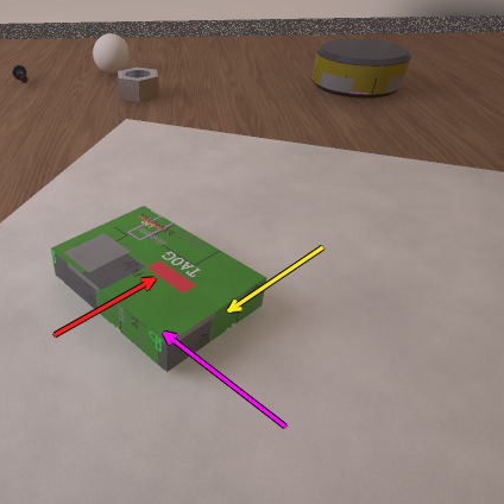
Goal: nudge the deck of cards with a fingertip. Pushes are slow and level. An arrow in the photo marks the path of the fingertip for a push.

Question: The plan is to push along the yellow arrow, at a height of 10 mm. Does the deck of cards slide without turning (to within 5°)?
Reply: No.
